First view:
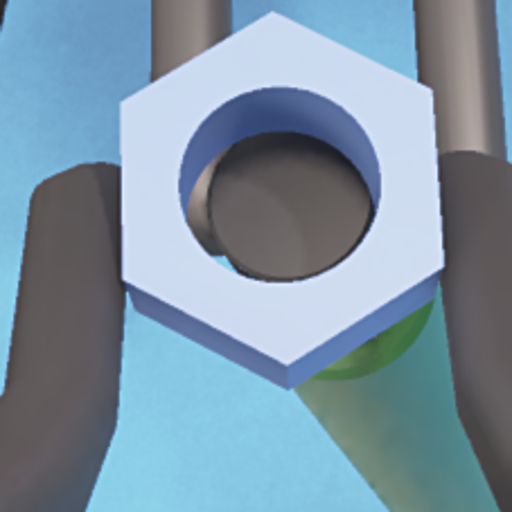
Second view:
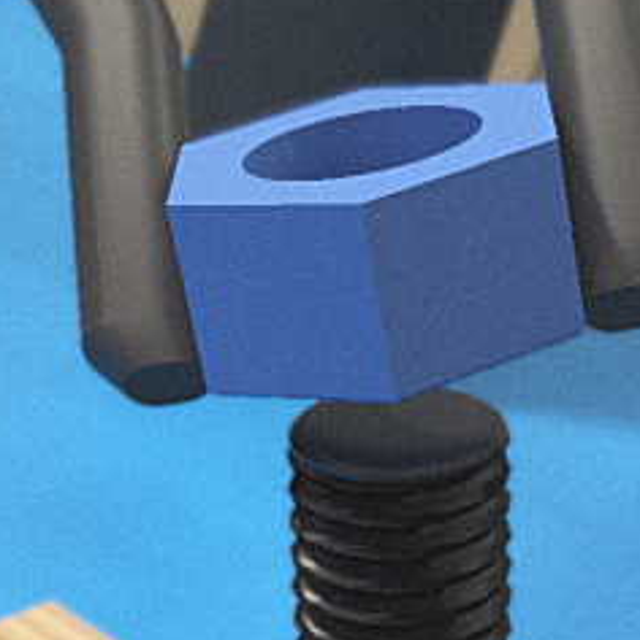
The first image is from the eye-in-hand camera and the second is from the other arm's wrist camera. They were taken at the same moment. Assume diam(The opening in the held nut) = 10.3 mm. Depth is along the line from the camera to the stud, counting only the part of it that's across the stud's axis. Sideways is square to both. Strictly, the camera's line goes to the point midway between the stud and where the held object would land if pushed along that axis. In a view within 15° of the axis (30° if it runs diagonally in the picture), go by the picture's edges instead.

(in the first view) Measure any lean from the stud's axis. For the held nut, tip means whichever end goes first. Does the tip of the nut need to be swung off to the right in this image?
Yes.
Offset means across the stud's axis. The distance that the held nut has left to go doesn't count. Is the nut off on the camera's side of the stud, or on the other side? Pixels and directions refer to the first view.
the camera's side
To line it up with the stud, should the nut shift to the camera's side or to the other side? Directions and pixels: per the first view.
the other side
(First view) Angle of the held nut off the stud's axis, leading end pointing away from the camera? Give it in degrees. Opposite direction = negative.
6
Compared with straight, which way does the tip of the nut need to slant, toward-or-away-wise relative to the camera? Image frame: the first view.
Toward the camera
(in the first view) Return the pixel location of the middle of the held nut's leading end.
[281, 221]
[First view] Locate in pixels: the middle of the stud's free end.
[290, 199]
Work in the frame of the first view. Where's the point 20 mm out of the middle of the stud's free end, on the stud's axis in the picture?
[225, 83]
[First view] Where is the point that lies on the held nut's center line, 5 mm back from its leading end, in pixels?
[280, 199]
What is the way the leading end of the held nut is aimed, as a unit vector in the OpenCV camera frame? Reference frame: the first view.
[0.00, 0.33, 0.94]
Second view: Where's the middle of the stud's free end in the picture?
[398, 424]
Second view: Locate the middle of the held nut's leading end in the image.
[396, 331]
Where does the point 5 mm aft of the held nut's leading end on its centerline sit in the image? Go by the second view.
[376, 221]
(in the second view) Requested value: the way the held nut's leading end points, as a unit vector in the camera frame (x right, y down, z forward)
[0.17, 0.89, 0.43]
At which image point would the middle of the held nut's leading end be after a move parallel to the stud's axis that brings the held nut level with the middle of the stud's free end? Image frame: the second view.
[398, 404]
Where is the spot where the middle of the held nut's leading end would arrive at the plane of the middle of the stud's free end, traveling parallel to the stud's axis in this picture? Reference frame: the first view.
[290, 238]
